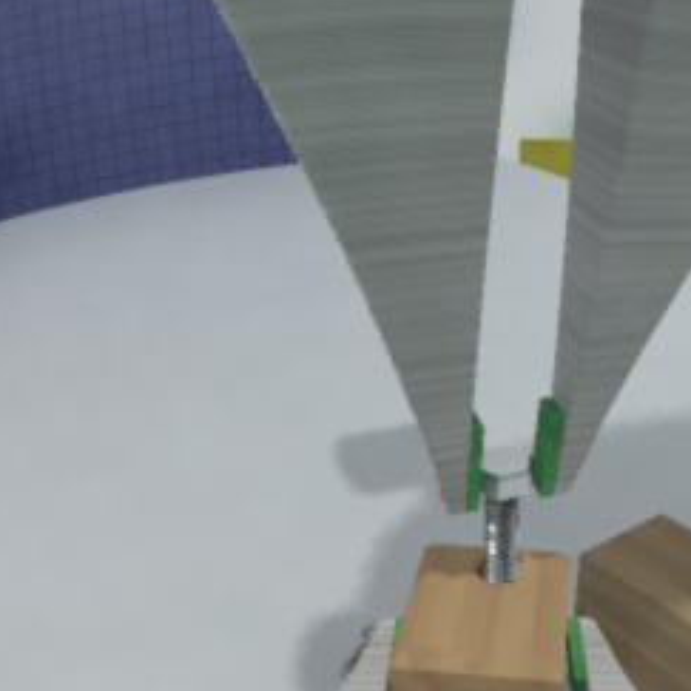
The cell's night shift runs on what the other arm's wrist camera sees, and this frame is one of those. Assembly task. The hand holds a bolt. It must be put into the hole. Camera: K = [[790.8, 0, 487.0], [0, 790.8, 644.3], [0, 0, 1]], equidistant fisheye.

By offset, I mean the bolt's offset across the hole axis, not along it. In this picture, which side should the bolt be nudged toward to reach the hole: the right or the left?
It should be nudged toward the left.
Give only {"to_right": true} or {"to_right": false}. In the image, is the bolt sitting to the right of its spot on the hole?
{"to_right": true}
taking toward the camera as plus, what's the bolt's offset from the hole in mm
+1.9 mm
